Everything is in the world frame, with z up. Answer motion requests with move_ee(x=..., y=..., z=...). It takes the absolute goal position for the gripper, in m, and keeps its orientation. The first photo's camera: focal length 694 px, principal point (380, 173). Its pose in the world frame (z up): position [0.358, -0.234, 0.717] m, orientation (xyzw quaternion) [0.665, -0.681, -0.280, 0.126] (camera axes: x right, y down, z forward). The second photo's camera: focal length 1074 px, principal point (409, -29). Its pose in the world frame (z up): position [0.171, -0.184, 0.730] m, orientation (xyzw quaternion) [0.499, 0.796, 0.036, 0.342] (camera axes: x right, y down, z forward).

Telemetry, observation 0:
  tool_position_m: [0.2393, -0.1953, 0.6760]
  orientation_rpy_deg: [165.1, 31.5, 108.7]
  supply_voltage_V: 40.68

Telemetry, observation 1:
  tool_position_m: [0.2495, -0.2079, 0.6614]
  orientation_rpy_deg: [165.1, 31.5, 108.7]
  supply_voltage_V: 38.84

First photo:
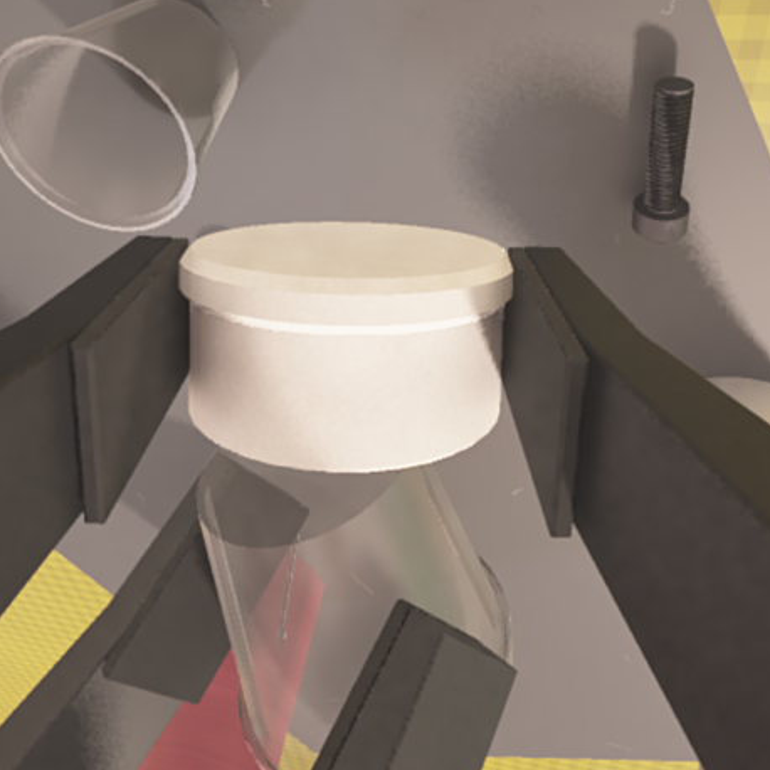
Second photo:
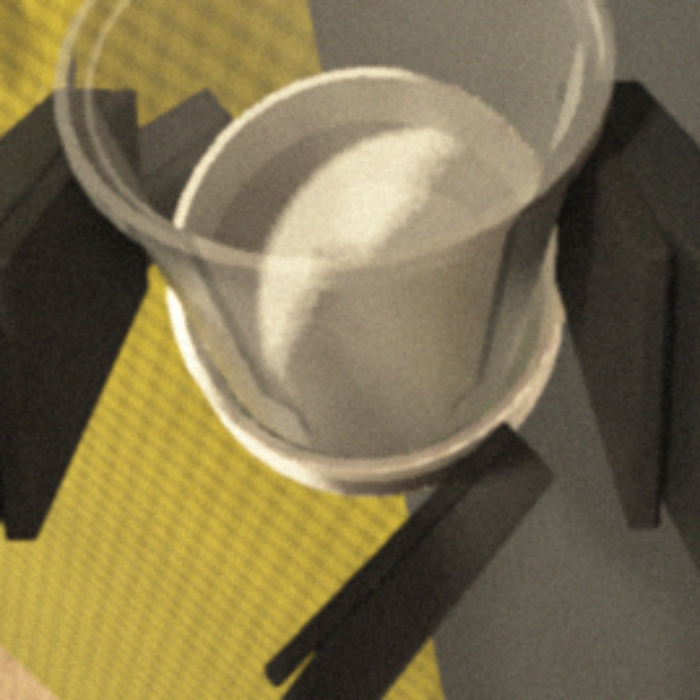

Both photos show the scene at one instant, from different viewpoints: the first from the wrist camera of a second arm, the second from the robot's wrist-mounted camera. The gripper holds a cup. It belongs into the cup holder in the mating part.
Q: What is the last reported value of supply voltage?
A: 38.84 V
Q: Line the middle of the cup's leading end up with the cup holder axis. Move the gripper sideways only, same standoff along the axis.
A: move_ee(x=0.2468, y=-0.2126, z=0.6566)
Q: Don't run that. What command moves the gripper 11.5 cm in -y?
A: move_ee(x=0.2495, y=-0.3229, z=0.6614)
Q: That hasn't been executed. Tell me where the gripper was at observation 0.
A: [0.2393, -0.1953, 0.6760]
